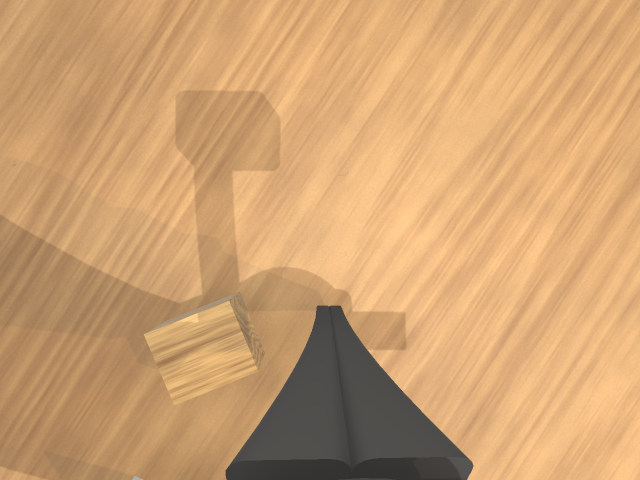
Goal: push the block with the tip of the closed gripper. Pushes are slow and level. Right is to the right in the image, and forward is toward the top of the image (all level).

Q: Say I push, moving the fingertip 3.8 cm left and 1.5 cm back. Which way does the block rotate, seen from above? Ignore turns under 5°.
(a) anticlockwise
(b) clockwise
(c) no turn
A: b

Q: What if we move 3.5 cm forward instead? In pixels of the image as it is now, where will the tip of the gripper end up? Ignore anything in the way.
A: (328, 237)

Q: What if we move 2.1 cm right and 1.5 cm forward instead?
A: (372, 278)

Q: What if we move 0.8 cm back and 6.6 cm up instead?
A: (352, 444)
